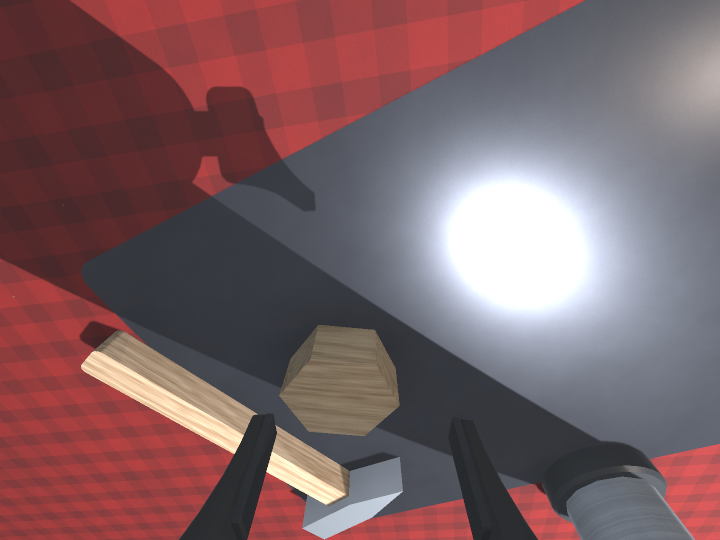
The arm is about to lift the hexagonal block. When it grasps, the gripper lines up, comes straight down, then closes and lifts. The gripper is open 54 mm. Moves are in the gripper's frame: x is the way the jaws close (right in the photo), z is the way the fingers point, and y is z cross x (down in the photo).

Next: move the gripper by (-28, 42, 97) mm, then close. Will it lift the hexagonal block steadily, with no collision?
No.
